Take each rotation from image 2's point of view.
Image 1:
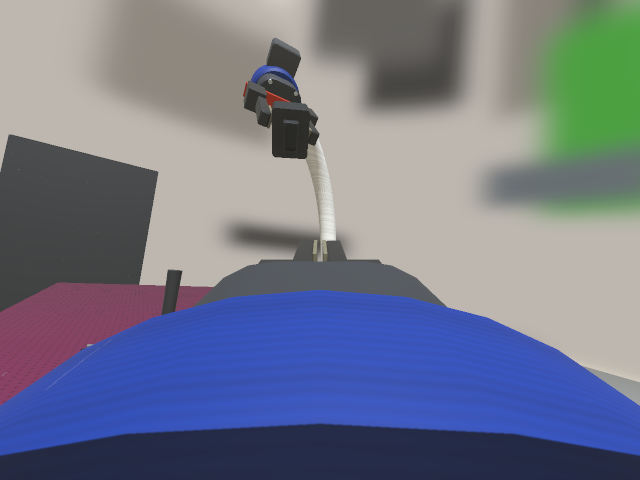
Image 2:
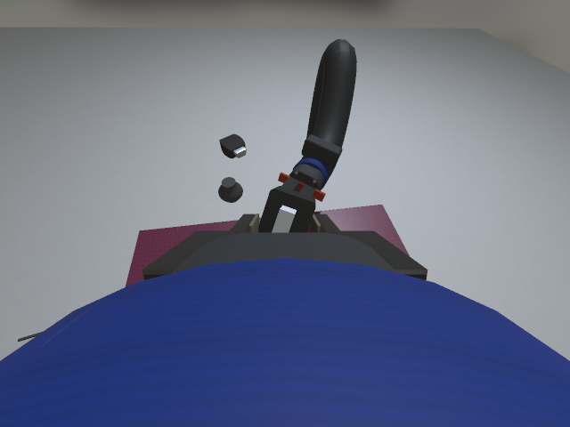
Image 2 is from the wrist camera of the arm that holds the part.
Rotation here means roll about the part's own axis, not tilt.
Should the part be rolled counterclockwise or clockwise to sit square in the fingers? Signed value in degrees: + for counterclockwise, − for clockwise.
+18.8
